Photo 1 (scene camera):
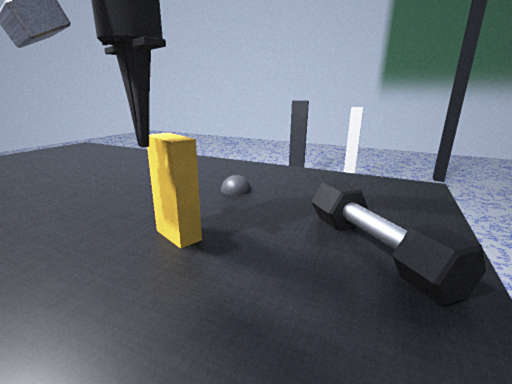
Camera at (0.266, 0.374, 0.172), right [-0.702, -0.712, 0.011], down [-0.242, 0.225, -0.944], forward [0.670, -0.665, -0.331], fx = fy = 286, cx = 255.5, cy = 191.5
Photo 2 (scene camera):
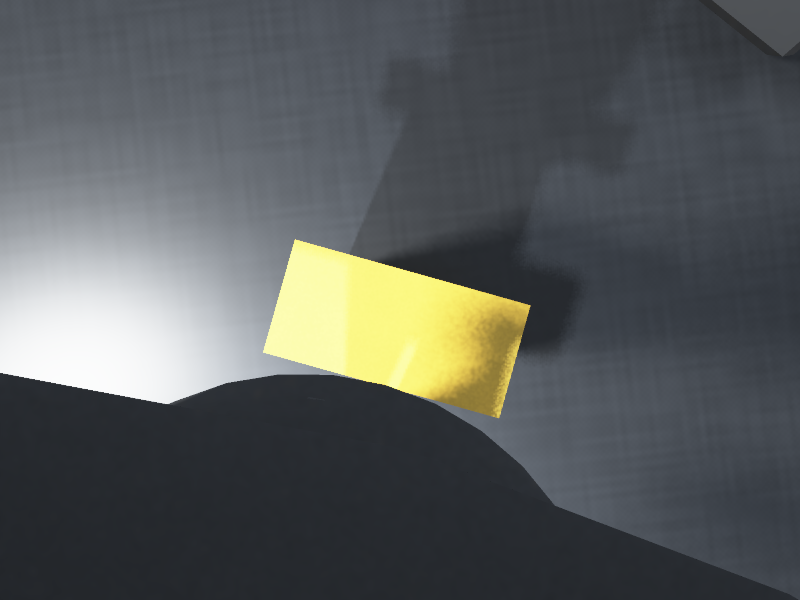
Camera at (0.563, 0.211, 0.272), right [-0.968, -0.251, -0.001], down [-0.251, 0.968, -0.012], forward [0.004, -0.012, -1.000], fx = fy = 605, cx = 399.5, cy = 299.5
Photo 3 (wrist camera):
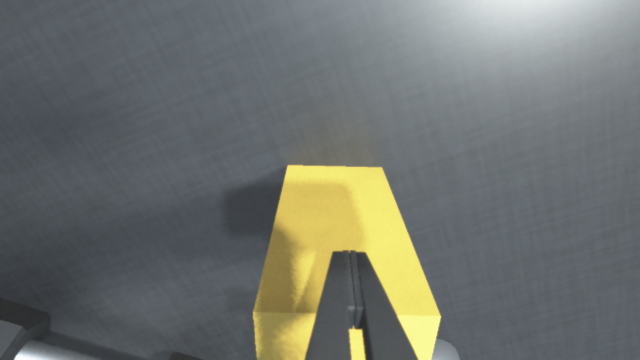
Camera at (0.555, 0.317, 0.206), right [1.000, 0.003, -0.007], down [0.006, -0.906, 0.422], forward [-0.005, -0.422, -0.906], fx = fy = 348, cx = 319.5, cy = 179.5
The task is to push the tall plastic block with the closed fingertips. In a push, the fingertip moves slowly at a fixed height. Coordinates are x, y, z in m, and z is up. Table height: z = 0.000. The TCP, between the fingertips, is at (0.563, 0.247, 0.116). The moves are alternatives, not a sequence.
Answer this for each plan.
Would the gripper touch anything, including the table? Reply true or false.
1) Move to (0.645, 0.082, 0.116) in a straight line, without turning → true
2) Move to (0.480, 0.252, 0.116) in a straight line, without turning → false
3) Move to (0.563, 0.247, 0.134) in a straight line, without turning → false
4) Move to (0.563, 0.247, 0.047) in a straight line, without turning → false
